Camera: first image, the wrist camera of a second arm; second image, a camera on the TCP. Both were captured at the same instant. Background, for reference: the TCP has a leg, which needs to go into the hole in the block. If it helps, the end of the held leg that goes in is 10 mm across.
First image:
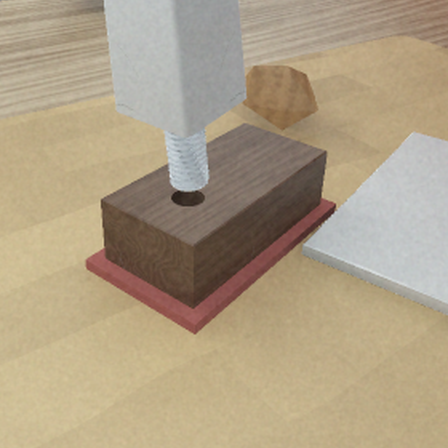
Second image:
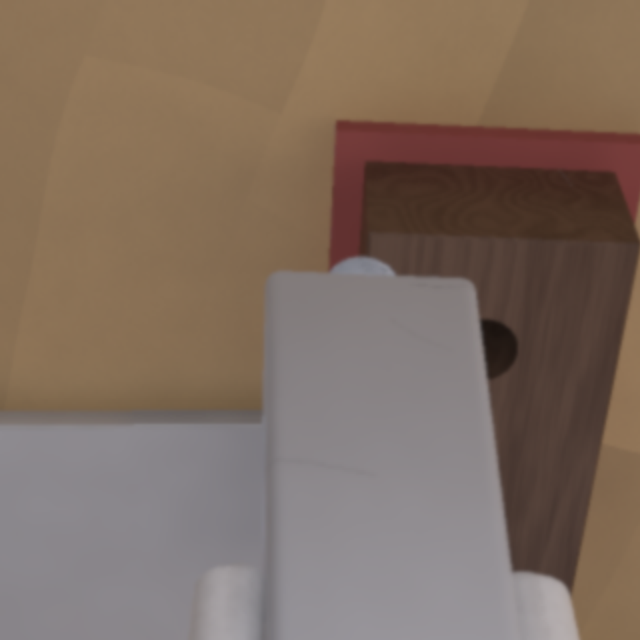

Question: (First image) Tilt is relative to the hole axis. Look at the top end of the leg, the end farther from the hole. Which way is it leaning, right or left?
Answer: Left
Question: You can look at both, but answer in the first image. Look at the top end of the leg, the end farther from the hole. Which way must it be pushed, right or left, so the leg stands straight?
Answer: Right
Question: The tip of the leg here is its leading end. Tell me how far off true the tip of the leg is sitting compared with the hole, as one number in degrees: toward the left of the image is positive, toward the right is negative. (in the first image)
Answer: -5°
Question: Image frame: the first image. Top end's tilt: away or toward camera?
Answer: toward
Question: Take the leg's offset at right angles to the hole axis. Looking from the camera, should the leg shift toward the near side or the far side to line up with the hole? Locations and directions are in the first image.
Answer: Far side
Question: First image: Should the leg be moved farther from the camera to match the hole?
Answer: Yes
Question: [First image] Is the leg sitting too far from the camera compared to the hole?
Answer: No
